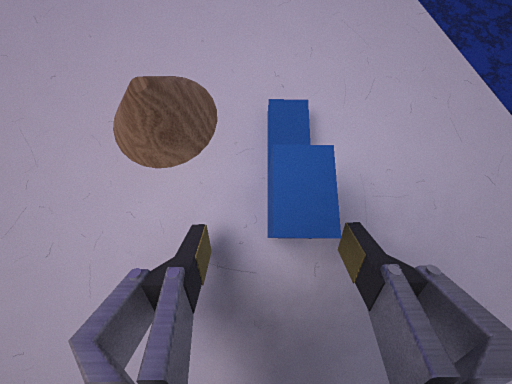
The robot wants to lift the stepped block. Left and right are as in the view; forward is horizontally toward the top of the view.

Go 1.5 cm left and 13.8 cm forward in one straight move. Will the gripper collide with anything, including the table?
Yes.
